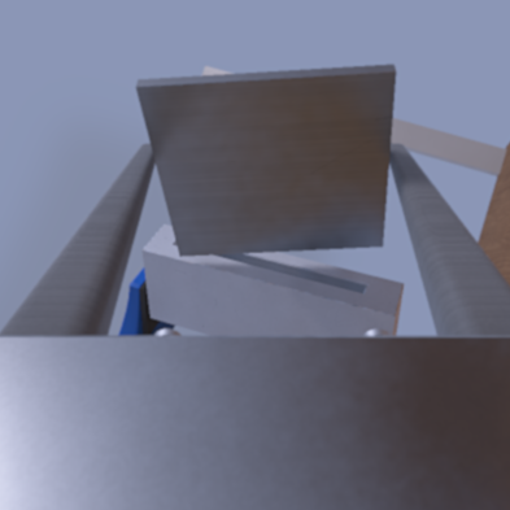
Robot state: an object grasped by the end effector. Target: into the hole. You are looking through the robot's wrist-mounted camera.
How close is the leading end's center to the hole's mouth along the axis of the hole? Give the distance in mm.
6.8 mm

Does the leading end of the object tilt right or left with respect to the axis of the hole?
right

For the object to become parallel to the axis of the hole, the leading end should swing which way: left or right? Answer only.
left

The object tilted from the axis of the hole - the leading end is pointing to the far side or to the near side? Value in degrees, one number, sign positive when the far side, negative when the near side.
10.8

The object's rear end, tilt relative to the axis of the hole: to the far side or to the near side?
near side

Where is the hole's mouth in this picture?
[266, 263]

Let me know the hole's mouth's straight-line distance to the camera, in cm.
21.6 cm

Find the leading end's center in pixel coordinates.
[280, 248]

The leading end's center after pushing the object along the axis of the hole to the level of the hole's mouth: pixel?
[280, 263]

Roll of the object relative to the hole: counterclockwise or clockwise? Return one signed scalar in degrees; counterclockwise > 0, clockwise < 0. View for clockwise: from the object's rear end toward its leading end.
20.3

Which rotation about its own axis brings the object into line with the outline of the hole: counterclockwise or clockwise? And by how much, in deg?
clockwise, 20.3°

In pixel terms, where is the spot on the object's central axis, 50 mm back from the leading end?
[270, 134]

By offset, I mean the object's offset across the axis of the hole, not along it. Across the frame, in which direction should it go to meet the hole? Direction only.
left

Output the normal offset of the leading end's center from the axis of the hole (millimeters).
4.9 mm
